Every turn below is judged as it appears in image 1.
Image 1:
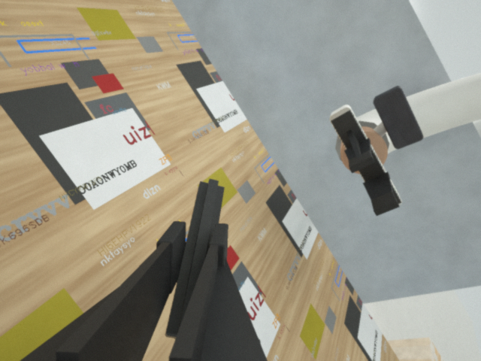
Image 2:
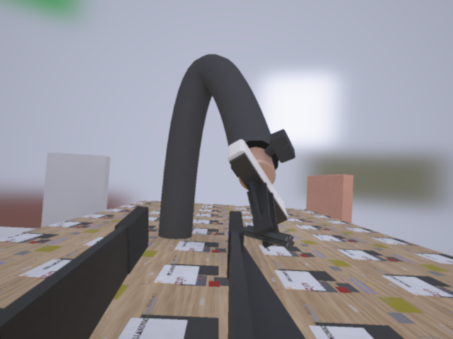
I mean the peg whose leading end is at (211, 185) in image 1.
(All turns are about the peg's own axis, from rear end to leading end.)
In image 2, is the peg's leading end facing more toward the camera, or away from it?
Toward
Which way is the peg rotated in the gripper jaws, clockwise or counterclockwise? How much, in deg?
15 deg clockwise
